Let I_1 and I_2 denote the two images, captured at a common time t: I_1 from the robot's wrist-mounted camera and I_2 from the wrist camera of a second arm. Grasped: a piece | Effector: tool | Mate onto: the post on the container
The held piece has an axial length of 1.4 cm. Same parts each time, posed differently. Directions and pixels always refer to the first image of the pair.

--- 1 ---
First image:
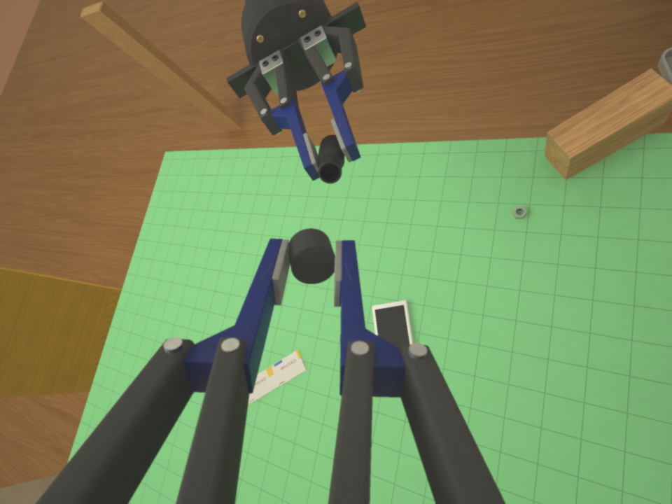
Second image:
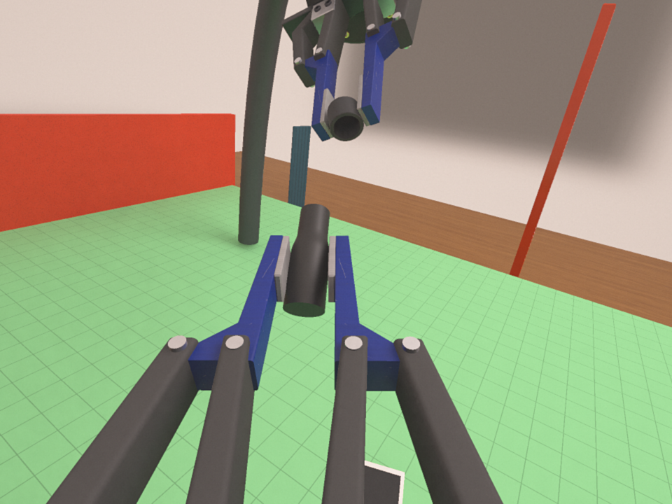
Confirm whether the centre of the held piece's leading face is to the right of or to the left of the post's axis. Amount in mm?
left, 5.3 mm
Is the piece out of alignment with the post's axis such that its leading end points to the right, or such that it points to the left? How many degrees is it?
left, 12°
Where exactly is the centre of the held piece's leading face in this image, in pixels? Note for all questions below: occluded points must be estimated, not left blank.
(309, 246)
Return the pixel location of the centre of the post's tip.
(329, 172)
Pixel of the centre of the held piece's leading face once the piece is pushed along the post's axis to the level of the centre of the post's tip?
(317, 190)

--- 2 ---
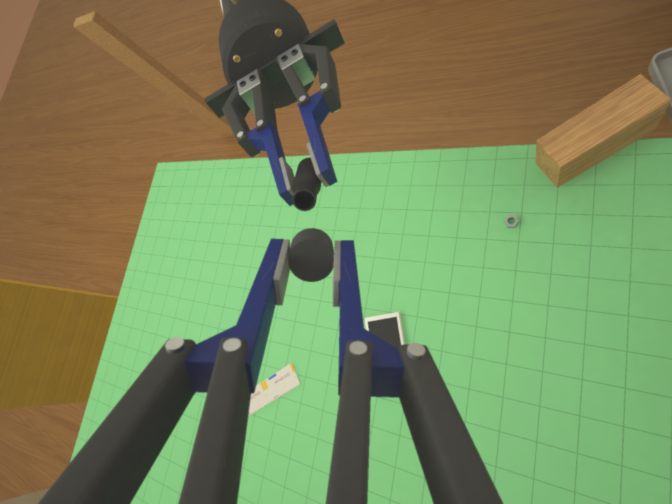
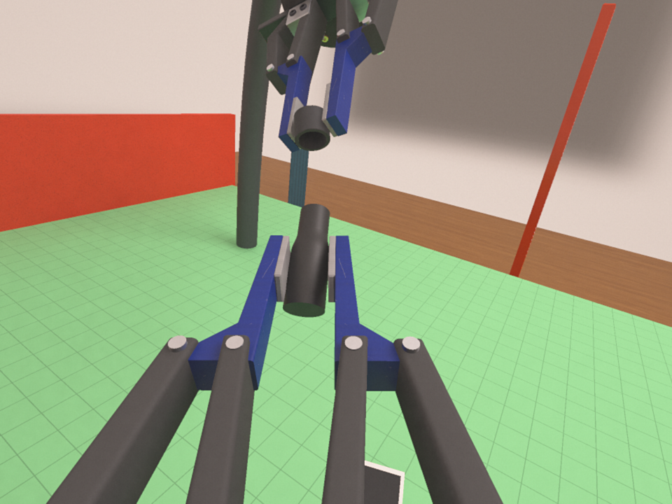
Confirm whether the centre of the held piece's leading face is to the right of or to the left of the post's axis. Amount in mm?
right, 7.0 mm
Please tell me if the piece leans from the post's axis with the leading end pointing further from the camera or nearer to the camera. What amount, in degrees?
further, 12°
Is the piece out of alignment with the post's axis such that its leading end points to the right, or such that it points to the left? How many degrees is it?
left, 1°
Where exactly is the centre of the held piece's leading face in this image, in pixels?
(312, 248)
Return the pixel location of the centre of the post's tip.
(304, 200)
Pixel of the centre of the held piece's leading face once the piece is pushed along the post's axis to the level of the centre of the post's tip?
(317, 201)
